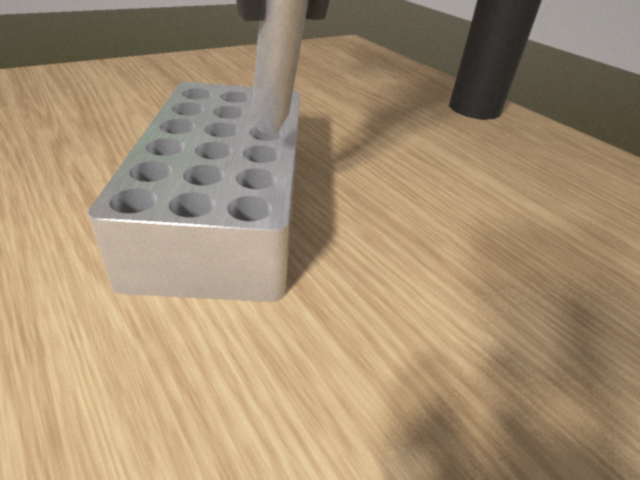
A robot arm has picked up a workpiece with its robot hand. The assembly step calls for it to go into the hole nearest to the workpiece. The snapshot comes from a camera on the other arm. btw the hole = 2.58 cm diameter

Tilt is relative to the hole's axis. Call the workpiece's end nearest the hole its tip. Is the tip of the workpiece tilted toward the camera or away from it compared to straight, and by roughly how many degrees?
Away from the camera, 15°
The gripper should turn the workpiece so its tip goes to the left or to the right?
So the tip goes to the right.
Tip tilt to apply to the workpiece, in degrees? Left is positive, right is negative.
-5°
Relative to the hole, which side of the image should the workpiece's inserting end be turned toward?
Right
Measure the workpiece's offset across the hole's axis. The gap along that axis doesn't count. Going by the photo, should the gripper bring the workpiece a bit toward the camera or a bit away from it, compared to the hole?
A bit away from the camera, 9.3 mm.
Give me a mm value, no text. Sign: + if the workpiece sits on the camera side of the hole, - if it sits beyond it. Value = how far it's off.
9.3
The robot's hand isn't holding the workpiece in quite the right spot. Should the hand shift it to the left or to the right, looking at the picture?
It should shift it to the left.
